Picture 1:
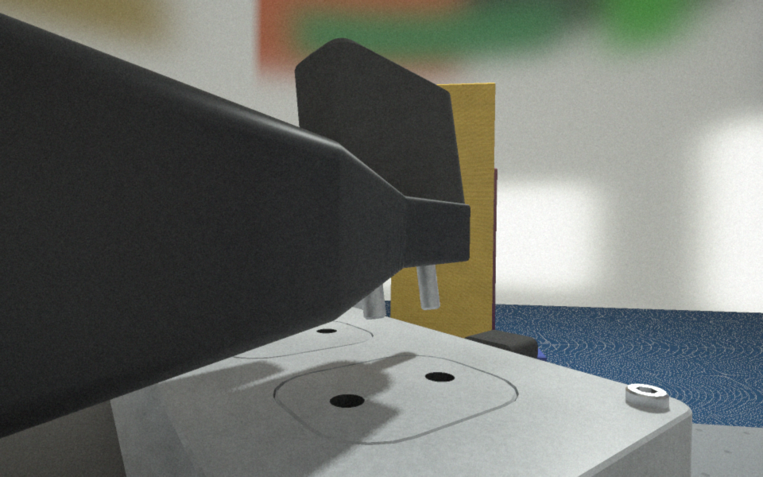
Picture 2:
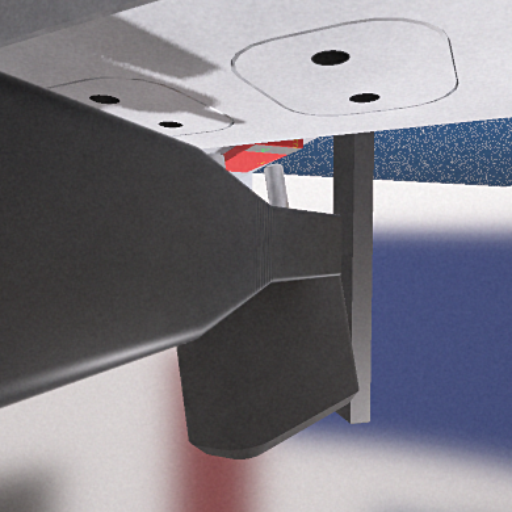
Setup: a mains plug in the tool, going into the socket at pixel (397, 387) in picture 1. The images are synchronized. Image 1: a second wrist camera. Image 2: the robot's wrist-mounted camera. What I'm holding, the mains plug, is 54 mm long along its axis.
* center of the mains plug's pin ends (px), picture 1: [405, 313]
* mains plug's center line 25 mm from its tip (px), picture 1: [392, 198]
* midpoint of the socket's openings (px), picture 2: [140, 113]
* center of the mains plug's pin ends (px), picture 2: [245, 161]
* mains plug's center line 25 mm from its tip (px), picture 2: [262, 280]
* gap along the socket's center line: 0.0082 m
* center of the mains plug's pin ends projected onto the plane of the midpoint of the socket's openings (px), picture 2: [245, 121]
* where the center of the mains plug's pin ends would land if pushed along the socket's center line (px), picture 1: [404, 351]

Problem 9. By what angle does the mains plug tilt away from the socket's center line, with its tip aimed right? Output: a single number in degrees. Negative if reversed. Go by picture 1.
7.1

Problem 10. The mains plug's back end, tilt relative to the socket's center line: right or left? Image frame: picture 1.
left

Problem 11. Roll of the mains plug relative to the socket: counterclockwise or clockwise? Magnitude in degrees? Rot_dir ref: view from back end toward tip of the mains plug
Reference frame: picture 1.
13.1° counterclockwise

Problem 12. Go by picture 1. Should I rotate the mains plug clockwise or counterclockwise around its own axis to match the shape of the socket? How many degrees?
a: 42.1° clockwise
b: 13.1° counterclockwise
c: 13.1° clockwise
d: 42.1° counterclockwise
c

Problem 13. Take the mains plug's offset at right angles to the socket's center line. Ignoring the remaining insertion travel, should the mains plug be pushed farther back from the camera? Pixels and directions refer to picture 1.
No.

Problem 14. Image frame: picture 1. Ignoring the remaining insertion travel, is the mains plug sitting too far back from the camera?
Yes.

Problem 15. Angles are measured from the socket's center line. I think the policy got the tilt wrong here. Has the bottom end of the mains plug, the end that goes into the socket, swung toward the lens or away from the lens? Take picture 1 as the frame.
toward

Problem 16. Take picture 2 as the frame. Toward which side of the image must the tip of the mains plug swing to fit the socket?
Right

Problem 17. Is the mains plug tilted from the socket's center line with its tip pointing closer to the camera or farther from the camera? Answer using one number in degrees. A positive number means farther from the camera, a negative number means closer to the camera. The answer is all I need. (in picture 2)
6.7

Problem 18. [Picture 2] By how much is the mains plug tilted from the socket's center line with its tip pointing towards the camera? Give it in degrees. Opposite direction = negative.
-6.7
